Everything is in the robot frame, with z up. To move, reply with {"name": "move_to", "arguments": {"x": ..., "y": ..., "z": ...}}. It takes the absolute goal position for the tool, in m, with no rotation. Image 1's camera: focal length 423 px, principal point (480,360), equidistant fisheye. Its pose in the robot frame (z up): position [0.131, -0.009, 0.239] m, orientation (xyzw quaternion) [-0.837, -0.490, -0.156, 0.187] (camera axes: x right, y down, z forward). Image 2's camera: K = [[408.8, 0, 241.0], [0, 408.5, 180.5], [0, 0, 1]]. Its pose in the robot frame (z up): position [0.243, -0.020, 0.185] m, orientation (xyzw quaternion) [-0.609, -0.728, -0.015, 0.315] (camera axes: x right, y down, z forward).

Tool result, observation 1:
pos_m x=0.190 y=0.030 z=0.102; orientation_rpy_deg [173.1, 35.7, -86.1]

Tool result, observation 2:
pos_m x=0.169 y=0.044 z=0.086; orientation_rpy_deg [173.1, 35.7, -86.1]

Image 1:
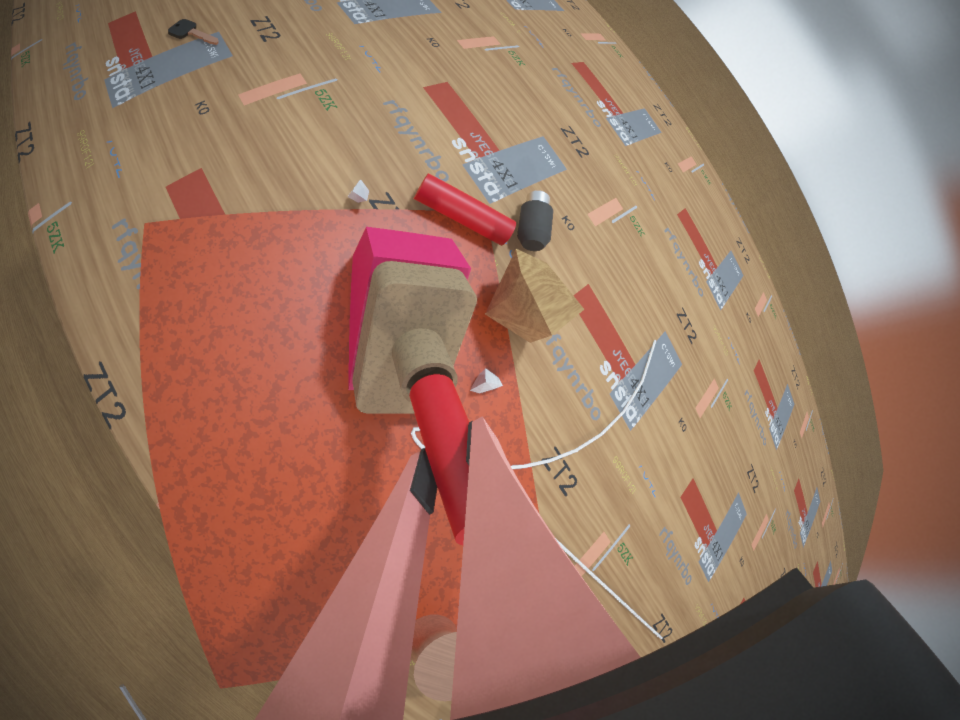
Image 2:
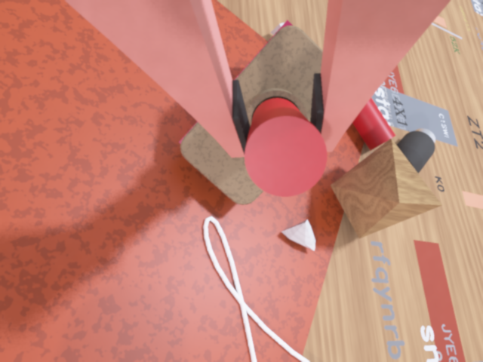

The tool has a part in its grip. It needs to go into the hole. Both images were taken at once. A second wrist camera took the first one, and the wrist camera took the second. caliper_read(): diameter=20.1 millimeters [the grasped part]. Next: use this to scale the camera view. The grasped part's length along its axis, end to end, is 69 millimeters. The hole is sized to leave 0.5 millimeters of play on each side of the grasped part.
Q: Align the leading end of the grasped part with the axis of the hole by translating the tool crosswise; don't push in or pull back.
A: {"name": "move_to", "arguments": {"x": 0.169, "y": 0.044, "z": 0.086}}
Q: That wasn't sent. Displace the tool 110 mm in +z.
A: {"name": "move_to", "arguments": {"x": 0.169, "y": 0.044, "z": 0.196}}
